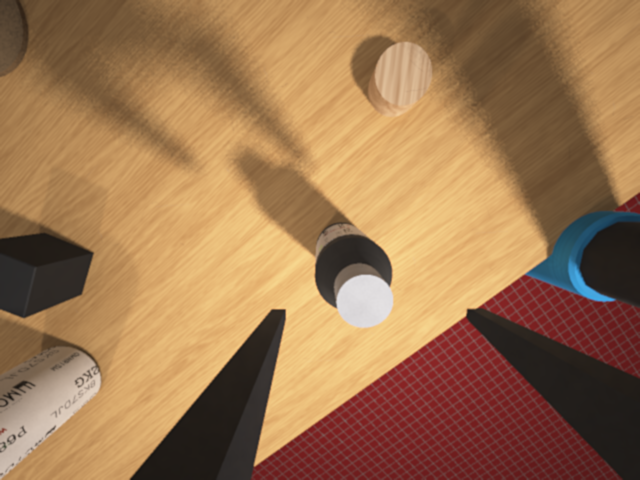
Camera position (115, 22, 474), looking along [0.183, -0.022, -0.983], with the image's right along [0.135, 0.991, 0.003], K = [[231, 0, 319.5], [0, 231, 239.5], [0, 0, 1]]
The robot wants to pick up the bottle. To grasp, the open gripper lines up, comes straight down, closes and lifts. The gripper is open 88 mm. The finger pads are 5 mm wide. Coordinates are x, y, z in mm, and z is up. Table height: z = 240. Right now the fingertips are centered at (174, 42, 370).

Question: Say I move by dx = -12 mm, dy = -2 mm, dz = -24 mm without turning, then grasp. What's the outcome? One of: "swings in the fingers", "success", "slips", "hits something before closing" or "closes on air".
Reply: success
